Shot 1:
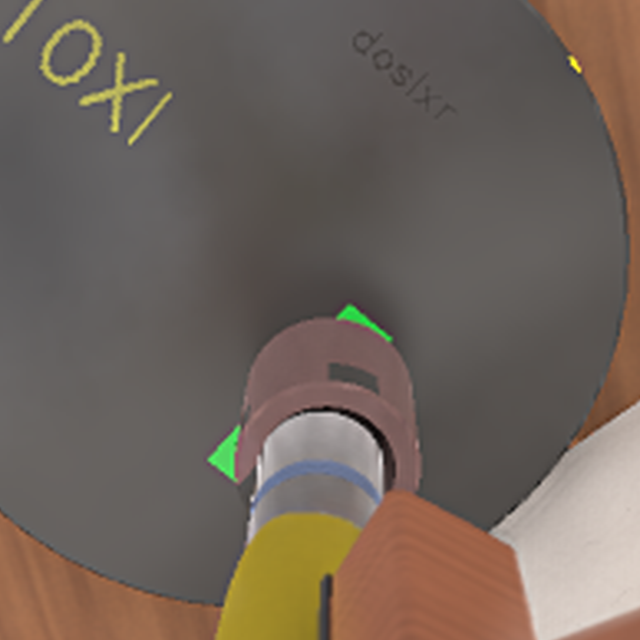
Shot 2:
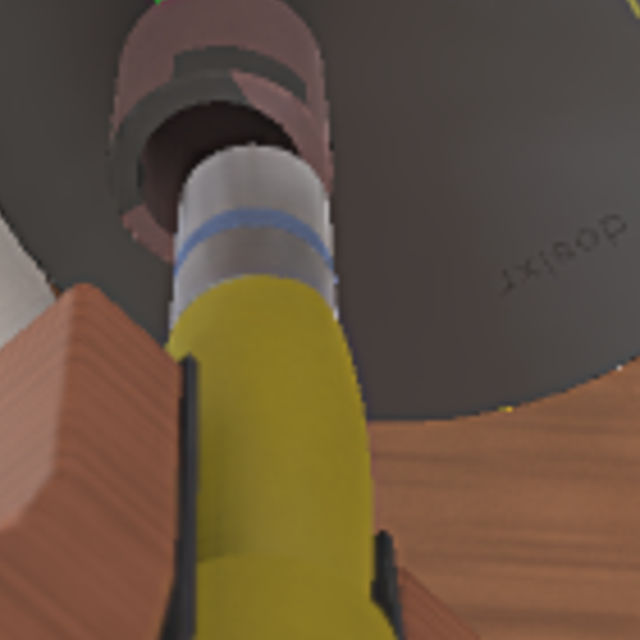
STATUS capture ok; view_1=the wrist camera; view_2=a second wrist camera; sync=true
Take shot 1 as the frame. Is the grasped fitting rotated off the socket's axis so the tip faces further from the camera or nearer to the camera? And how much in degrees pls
Nearer, 1°

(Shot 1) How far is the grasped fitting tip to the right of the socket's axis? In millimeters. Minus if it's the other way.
-0.5

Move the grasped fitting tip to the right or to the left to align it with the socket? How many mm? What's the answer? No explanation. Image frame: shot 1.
Right, 0.5 mm

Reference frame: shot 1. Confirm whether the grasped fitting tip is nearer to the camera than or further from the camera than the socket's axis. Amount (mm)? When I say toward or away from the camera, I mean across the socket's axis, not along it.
Nearer, 2.2 mm

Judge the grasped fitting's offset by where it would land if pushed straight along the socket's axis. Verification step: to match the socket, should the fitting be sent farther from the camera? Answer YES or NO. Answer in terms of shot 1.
YES
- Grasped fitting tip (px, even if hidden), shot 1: (321, 463)
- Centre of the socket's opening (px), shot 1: (327, 470)
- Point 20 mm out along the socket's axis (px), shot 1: (323, 587)
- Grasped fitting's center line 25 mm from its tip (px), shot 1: (312, 625)
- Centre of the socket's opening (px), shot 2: (219, 176)
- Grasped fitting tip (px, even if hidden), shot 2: (253, 204)
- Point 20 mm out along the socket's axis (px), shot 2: (218, 325)
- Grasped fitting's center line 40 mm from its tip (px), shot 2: (256, 570)
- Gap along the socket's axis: 3.7 mm
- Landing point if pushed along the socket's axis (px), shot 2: (253, 179)
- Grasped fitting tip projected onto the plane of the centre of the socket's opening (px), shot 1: (321, 445)
